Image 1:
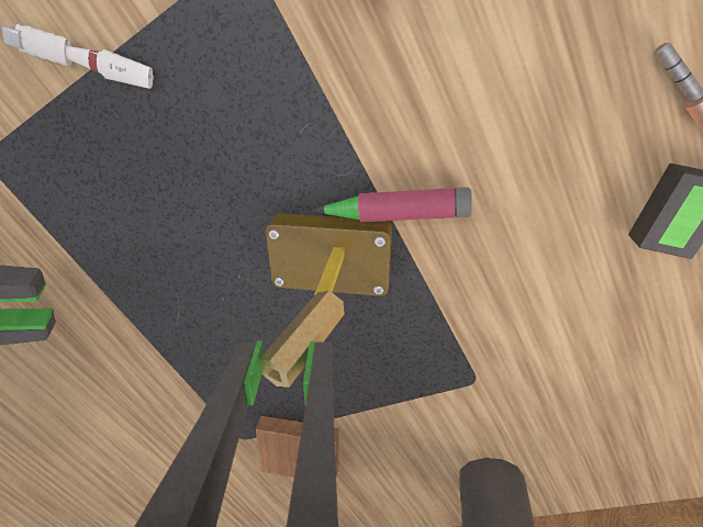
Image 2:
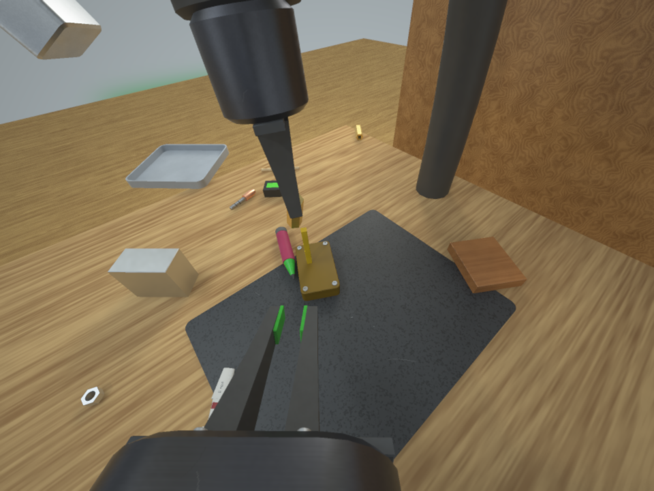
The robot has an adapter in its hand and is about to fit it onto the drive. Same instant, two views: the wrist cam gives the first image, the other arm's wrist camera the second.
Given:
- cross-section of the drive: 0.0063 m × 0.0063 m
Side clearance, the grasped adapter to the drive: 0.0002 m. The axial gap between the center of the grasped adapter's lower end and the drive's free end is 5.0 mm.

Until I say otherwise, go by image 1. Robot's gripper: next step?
Tilt the adapter's rear end 16° to the right and 14° nearer to the camera, pivoting on its leading end. Shift the adapter 4.8 mm to the left and 10.0 mm further from the camera. Then guide it straight on.
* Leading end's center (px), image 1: (331, 302)
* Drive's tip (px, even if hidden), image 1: (317, 308)
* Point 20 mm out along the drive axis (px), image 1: (307, 337)
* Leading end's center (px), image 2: (294, 222)
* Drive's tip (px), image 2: (303, 229)
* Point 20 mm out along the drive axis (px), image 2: (301, 215)
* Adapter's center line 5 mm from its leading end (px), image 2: (294, 220)
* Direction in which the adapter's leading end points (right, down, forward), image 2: [-0.16, 0.38, 0.91]
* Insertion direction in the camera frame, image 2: [0.04, 0.65, 0.76]
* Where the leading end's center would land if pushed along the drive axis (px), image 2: (295, 226)
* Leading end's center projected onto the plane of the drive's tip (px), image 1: (333, 296)
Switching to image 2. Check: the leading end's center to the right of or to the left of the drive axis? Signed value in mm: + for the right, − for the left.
-7.9
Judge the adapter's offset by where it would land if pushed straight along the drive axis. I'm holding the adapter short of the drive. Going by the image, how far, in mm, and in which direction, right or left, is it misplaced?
7.9 mm, left
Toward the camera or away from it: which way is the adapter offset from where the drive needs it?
Away
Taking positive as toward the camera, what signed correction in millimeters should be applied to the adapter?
+7.9 mm
